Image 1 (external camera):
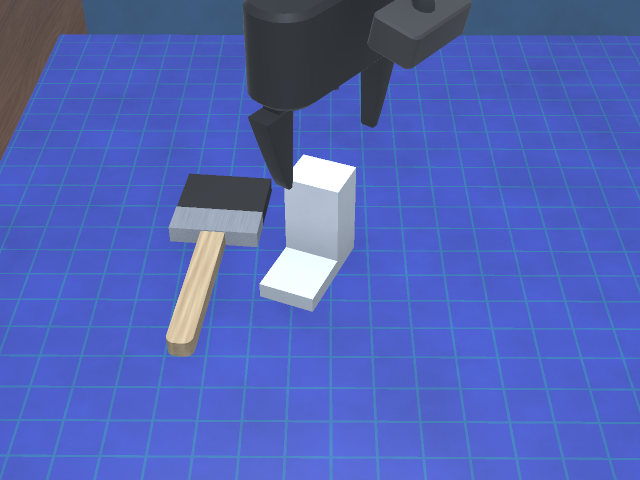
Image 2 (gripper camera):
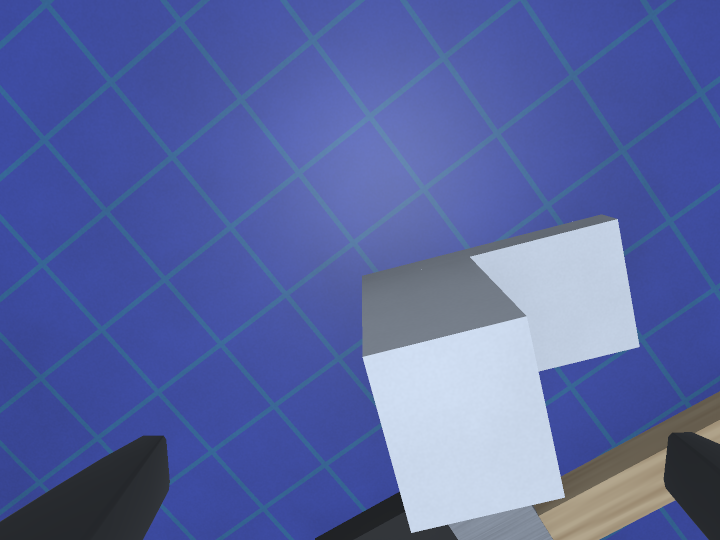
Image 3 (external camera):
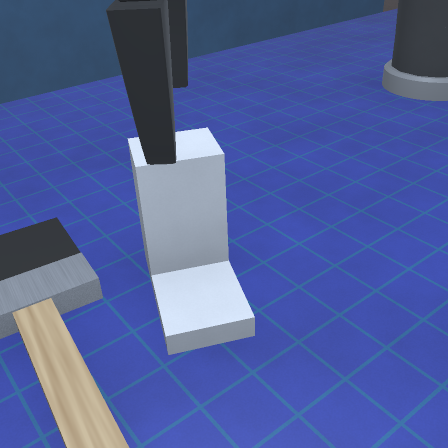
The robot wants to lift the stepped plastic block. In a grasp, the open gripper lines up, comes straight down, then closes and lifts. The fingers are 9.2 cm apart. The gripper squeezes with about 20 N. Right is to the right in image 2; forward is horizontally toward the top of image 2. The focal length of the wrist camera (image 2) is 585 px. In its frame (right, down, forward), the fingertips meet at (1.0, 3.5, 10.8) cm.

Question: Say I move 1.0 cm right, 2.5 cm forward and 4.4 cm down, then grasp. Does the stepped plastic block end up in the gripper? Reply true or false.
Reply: false
